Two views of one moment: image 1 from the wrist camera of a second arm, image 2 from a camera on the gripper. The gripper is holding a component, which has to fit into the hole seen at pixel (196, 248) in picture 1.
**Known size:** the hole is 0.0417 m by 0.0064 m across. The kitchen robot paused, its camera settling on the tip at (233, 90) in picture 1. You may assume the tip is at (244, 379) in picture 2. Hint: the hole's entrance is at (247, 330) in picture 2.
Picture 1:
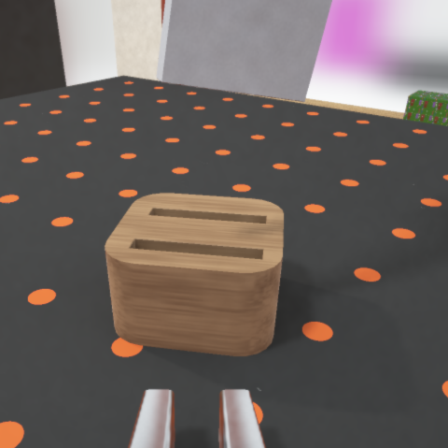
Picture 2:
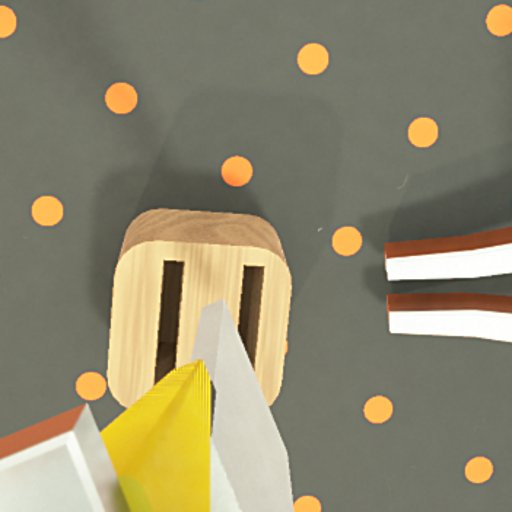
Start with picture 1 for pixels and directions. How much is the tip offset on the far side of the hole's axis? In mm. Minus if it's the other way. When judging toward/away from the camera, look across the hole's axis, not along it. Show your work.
Picture 1: tip at (233, 90), hole at (196, 248)
Picture 2: tip at (244, 379), hole at (247, 330)
Let g be the gap along the axis, d the offset away from picture 1's camera, and s the offset to the right in picture 1
s ≈ 9.8 mm
In picture 1 it looks 41.8 mm out along the axis: 0.87 g + 0.49 d - 0.02 s = 41.8
In picture 2 it looks -2.5 mm across the axis (right is positive): -1.0 d + 0.1 s = -2.5
Solving: g = 46.3 mm, d = 3.5 mm
So: 3.5
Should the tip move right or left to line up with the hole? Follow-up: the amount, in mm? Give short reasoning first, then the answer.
Tip at (233, 90), hole at (196, 248)
Gap along the axis ≈ 46.2 mm
Pushed straight in, it lands at (227, 243)
Its miss has a component of 30.8 px right
Scale that way ≈ 3.15 px/mm
Offset = 30.8 / 3.15 = 9.8 mm
So: left, 9.8 mm
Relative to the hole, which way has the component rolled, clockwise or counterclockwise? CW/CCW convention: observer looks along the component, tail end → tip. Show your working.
Across its tip, its midline runs from (158, 80) to (299, 100)
Matched to the hole, that would run from (158, 75) to (309, 106)
So it's rolled about 27° counterclockwise
So: counterclockwise
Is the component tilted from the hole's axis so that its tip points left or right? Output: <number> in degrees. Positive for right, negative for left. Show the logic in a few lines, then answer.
Tip at (233, 90)
10 mm back along its center line: (241, 49)
If it were straight, that would be at (234, 49)
The difference has a component of 6.6 px right
At about 3.92 px/mm, that's 6.6 / 3.92 = 1.7 mm
Its tail end leans asin(1.7 / 10) = 10° that way, so its tip points left
So: -10
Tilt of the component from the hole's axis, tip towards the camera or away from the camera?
towards
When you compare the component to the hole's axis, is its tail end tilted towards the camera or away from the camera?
away
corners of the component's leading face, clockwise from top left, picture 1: (156, 78), (294, 97), (304, 102), (161, 82)
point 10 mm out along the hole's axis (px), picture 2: (250, 345)
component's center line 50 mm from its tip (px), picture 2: (243, 480)
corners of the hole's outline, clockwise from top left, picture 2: (243, 265), (264, 266), (252, 393), (231, 392)
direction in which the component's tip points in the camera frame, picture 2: [0.00, 0.02, 1.00]
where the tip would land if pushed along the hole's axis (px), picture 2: (235, 300)
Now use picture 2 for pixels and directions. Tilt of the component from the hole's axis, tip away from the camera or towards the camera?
away
